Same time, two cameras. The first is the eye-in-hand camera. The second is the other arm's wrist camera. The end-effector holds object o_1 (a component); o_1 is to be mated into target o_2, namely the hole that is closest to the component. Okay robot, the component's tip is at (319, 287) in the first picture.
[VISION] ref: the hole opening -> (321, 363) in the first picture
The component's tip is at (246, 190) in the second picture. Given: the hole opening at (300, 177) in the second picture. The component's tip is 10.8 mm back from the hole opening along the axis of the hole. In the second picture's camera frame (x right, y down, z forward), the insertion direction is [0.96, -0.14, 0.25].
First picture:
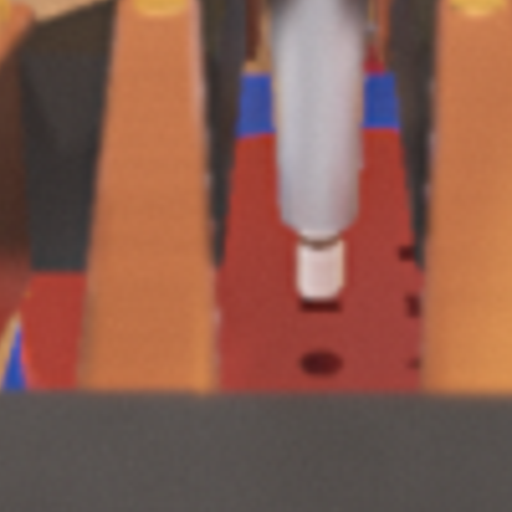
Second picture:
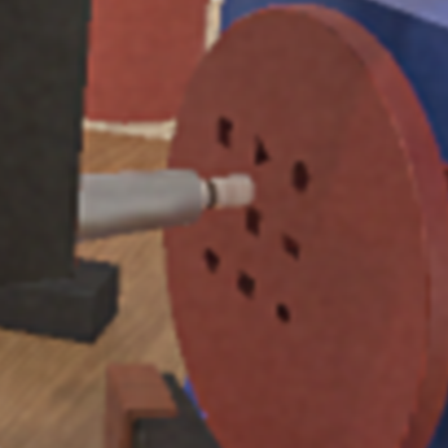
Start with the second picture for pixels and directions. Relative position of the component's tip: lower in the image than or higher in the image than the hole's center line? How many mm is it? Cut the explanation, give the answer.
lower, 1.2 mm
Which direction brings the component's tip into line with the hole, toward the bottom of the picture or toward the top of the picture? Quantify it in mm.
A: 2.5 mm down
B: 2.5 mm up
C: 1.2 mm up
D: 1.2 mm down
C
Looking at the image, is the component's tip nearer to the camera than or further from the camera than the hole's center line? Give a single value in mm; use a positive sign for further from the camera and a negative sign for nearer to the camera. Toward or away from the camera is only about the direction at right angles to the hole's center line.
0.2
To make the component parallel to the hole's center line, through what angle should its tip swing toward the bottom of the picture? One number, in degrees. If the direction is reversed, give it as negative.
0.0
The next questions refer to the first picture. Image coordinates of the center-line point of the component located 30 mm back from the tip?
(318, 77)
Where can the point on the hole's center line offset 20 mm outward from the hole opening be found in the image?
(320, 230)
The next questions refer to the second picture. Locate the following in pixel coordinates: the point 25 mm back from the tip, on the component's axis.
(117, 204)
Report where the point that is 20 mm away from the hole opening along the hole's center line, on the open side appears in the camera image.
(199, 188)
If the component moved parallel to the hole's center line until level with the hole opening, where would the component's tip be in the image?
(300, 184)
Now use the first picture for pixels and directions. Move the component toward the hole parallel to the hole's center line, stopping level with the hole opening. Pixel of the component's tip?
(319, 358)
